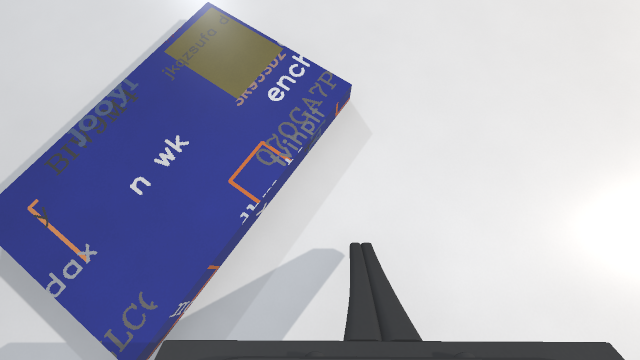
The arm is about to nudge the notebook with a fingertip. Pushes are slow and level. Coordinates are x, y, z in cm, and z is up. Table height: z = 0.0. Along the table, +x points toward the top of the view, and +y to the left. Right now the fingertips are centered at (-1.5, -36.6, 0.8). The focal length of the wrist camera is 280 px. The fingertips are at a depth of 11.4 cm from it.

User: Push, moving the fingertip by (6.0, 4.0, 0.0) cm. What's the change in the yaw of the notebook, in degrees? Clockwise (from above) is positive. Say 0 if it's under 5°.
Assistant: -16

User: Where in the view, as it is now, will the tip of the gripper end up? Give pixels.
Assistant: (270, 116)
